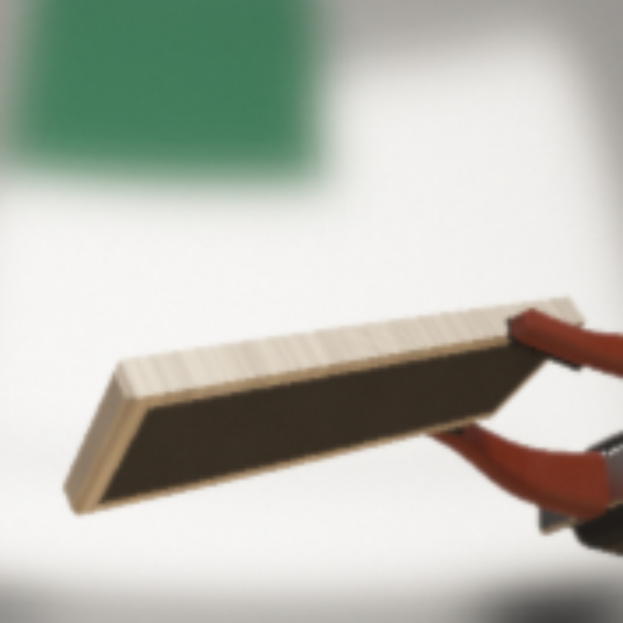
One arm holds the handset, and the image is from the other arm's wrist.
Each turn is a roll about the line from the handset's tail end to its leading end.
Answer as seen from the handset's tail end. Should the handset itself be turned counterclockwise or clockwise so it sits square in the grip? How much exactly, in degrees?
Counterclockwise, 13°
